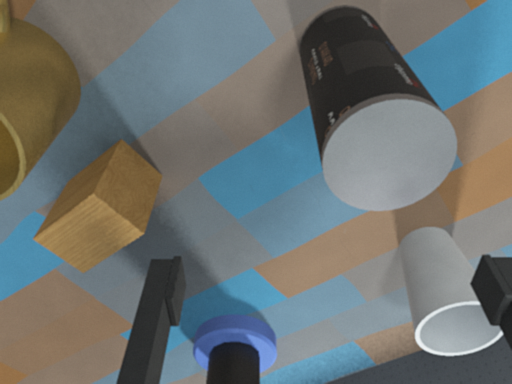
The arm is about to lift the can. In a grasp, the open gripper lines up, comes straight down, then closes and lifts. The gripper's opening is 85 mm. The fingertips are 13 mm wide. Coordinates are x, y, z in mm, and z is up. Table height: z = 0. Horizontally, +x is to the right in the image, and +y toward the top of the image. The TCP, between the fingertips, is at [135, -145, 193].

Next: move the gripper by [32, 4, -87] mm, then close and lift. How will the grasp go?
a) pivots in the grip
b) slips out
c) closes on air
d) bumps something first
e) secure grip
e
